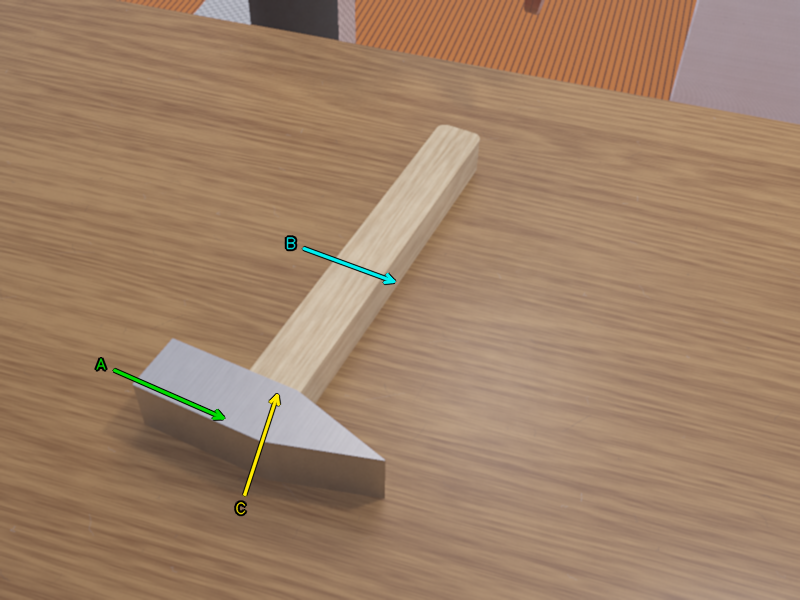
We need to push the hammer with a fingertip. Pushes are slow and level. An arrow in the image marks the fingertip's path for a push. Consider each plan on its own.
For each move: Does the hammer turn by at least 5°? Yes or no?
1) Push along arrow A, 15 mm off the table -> Yes
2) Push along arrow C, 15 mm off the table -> Yes
